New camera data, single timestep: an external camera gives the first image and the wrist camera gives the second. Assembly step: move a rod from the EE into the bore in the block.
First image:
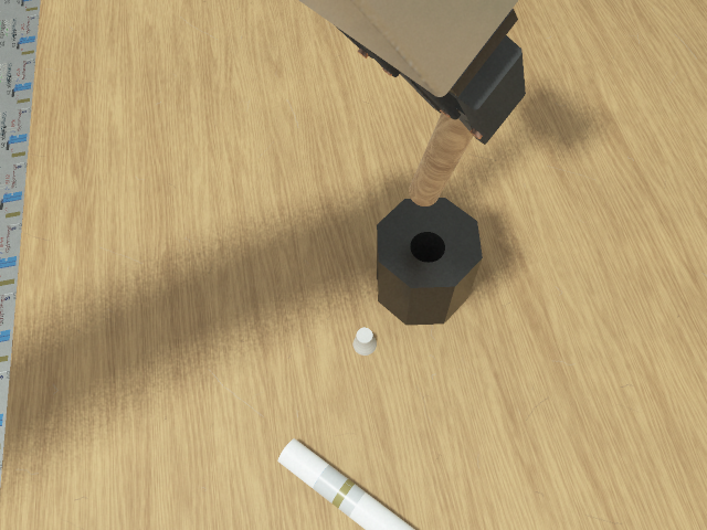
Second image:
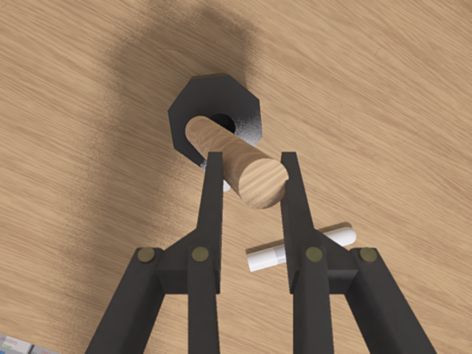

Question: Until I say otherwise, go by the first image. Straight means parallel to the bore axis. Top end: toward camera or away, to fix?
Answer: away
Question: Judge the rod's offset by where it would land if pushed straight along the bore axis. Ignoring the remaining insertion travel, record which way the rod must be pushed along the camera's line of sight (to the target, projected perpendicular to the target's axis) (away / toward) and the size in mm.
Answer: Toward, 13 mm
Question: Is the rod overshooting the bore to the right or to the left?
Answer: left
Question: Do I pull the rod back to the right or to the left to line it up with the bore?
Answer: right
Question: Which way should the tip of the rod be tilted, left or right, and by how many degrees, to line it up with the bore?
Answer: Right, 9 degrees
